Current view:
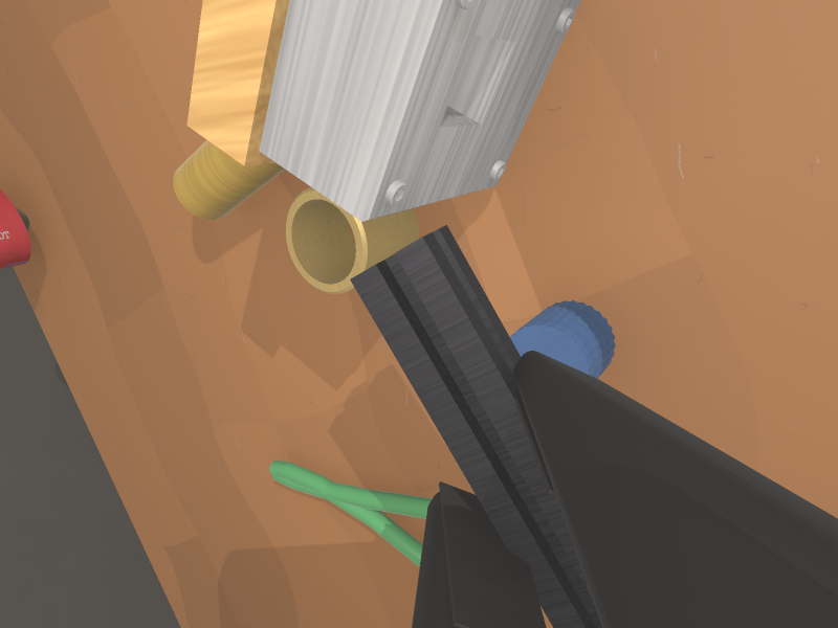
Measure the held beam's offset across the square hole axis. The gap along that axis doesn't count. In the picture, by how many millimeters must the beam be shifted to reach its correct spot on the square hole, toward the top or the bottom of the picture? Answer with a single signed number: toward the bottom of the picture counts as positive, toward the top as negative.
-31.4 mm
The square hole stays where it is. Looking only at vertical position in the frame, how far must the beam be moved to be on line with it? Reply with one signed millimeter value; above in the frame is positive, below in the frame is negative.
+31.4 mm
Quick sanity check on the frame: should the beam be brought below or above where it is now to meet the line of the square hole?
Above
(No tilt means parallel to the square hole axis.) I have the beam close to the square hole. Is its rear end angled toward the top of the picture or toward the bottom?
Bottom
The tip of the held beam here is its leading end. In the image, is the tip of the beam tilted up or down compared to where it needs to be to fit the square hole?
up
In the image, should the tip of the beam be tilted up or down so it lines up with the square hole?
down
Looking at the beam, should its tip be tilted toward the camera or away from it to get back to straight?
away
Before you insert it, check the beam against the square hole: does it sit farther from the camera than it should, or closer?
Closer
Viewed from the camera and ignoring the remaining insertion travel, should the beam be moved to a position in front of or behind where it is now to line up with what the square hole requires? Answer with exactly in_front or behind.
behind
